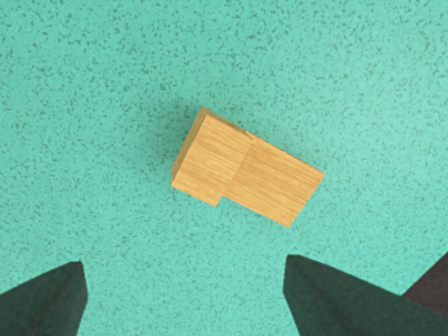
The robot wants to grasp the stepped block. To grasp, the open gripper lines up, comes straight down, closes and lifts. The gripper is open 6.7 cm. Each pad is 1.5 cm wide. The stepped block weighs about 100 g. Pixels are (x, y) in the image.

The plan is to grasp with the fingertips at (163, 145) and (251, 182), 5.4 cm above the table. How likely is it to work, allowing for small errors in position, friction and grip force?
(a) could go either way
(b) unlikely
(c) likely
a
